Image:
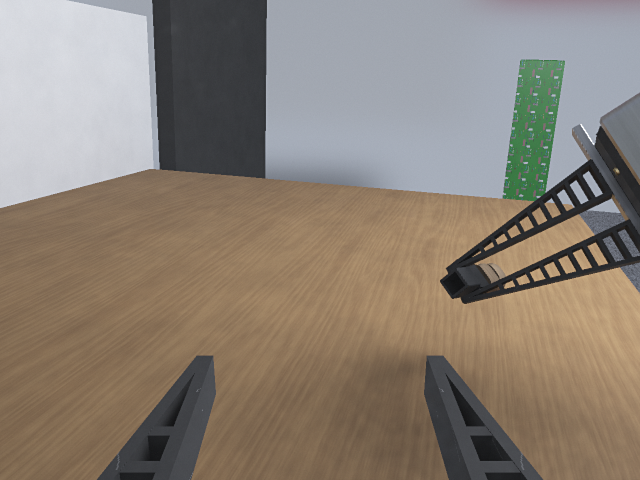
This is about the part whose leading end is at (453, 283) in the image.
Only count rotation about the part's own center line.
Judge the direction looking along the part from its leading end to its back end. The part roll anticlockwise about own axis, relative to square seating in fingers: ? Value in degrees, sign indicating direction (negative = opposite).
10
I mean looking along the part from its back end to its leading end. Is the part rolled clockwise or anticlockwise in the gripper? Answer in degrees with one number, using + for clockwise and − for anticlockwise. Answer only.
10
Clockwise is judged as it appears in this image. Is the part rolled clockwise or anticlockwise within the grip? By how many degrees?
anticlockwise, 10°
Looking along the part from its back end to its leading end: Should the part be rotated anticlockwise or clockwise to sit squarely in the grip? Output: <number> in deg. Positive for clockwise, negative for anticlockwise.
-10
